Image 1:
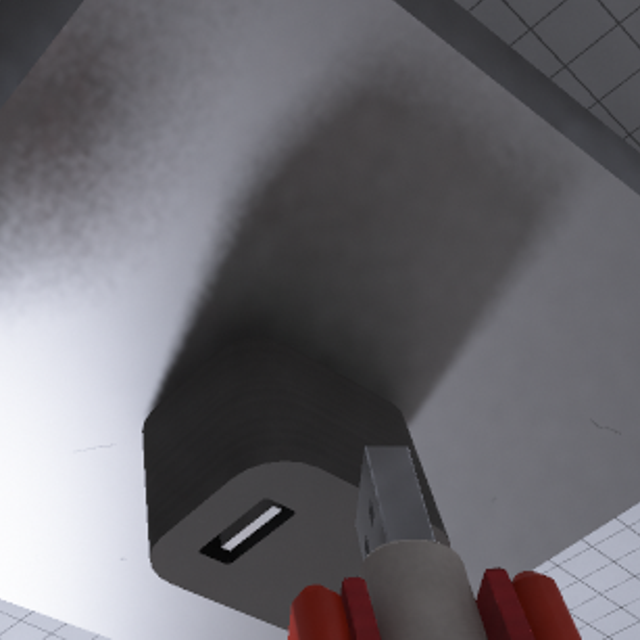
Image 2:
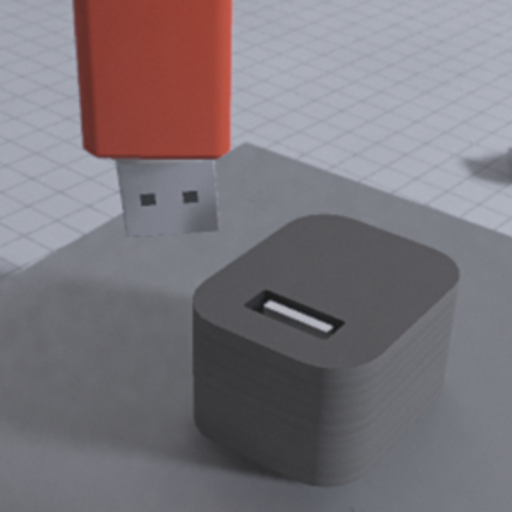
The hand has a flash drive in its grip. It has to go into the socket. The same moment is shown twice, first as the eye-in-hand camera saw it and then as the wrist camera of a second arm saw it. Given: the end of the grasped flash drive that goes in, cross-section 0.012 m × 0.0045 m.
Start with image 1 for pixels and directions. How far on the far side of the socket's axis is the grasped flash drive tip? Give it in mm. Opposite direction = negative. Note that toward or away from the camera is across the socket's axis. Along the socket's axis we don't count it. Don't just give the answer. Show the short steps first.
Image 1: tip at (380, 485), socket at (246, 532)
Image 2: tip at (173, 225), socket at (294, 314)
Let g be the gap along the axis, d the offset away from image 1's camera, and s the offset to the right in image 1
s ≈ 15.8 mm
In image 1 it looks -2.7 mm out along the axis: 0.84 g + 0.55 d - 0.04 s = -2.7
In image 2 it looks -16.4 mm across the axis (right is positive): 0.95 d - 0.32 s = -16.4
Solving: g = 5.4 mm, d = -11.9 mm
Final answer: -11.9
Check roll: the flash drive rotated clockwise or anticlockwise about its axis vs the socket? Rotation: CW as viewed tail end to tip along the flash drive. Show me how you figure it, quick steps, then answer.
Across its tip, its midline runs from (359, 485) to (402, 485)
Matched to the socket, that would run from (365, 475) to (395, 494)
So it's rolled about 39° anticlockwise
Final answer: anticlockwise
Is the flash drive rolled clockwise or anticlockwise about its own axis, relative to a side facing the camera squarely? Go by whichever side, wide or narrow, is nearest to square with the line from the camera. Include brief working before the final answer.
Across its tip, its midline runs from (359, 485) to (402, 485)
Square to the camera, that would run from (359, 489) to (401, 481)
So it's rolled about 15° clockwise
Final answer: clockwise
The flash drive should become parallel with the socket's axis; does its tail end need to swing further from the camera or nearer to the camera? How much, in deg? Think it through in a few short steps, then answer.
If it were straight, the flash drive would be seen about 56° from end-on
It's seen about 50° from end-on
Its tail end leans 56 - 50 = 6° nearer to the camera, so its tip points further from the camera
Final answer: further, 6°
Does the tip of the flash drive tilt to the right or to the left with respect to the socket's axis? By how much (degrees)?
right, 4°
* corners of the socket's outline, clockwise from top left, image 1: (196, 551), (265, 497), (297, 512), (228, 565)
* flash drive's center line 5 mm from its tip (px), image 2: (169, 193)
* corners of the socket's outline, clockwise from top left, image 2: (242, 306), (265, 288), (347, 322), (325, 340)
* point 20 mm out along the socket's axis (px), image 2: (301, 172)
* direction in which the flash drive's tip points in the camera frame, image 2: [-0.02, 0.75, 0.66]
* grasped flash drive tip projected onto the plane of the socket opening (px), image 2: (174, 260)
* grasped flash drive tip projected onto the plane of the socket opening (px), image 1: (367, 443)
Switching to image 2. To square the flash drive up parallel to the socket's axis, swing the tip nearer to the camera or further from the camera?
nearer
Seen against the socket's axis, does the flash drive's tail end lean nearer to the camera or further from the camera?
nearer
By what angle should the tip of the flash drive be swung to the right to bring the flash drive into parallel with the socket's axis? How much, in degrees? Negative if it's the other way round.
-4
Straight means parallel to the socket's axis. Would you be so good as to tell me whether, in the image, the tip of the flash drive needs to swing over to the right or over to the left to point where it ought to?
It needs to swing 4° over to the left.
